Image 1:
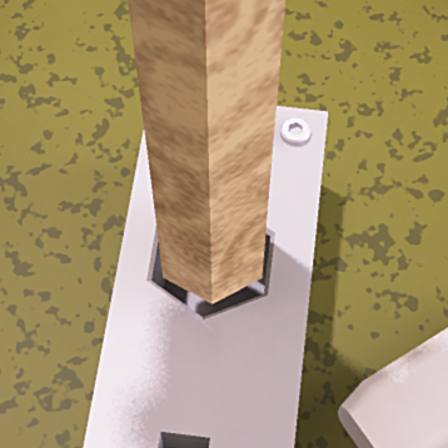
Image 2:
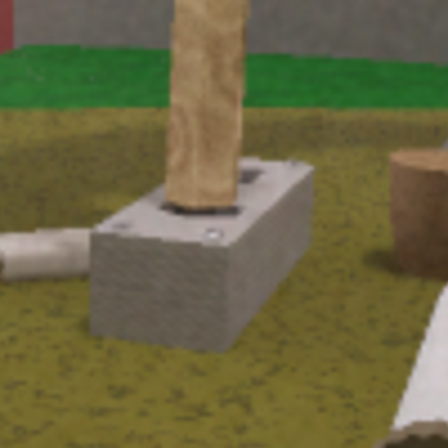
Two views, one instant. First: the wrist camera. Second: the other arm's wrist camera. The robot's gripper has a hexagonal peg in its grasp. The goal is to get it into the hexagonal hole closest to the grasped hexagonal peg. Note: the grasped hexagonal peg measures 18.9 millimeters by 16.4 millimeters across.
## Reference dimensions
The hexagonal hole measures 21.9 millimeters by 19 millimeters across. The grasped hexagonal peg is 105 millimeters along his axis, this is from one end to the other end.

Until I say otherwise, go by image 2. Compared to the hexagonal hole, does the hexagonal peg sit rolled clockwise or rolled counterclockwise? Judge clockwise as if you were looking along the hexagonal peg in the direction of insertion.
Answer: Counterclockwise
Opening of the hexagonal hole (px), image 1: (211,256)
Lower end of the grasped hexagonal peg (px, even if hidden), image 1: (212,254)
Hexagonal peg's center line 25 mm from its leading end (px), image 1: (211,180)
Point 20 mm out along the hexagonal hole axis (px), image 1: (211,198)
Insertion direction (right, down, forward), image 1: [-0.01, 0.42, 0.91]
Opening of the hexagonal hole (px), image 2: (202,207)
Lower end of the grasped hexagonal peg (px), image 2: (201,202)
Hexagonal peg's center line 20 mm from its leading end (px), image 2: (205,122)
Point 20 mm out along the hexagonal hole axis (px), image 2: (205,127)
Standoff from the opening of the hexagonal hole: 1.2 mm
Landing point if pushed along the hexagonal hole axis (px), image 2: (201,207)
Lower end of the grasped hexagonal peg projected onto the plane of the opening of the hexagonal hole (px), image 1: (212,257)
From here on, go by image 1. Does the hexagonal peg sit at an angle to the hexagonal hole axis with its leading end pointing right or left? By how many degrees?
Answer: Right, 1°
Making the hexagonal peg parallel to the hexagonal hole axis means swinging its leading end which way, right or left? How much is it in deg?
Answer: Left, 1°
